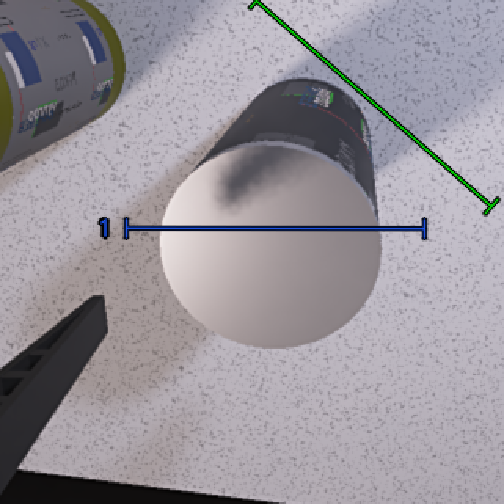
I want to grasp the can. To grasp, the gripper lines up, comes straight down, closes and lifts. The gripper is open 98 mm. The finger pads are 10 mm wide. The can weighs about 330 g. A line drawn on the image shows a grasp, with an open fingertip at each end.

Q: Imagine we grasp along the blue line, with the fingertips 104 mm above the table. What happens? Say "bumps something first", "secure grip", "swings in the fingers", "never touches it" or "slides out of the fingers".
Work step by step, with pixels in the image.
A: Open fingertips: [126, 228] and [424, 228]
Way in: clear.
The fingers overlap it by 18 mm from their tips.
Width at the pads: 65 mm
Once gripped, the pads press on it head-on.
Weight: about 330 g
Center of mass: [291, 183], 1 mm horizontally from the middle of where it's gripped
The pads can hold that.
Answer: secure grip
